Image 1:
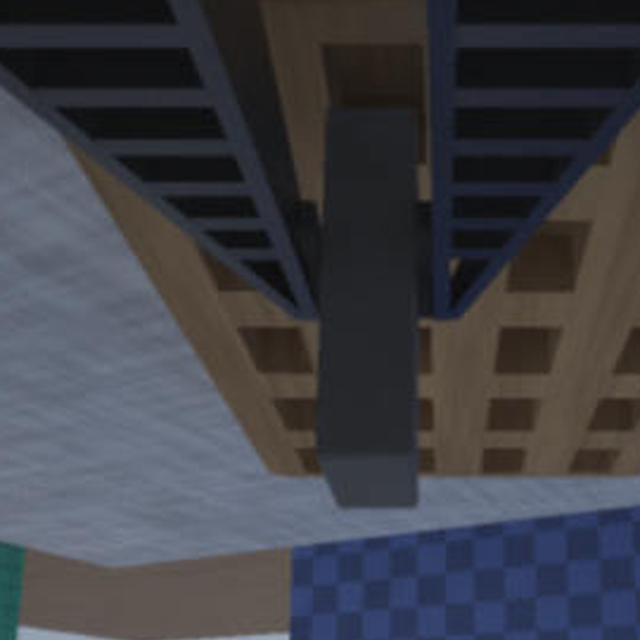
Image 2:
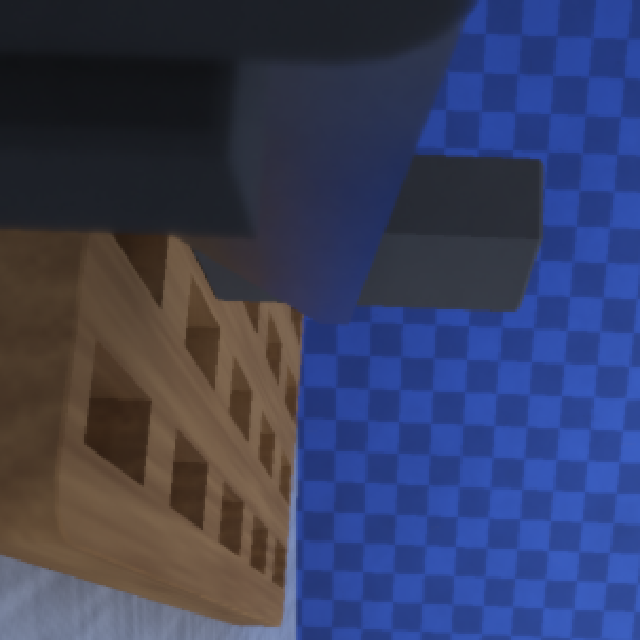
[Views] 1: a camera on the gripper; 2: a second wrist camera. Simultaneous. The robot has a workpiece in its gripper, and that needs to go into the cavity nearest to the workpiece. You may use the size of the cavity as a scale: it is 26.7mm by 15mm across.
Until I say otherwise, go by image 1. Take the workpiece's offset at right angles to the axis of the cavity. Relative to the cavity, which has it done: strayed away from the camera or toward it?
toward
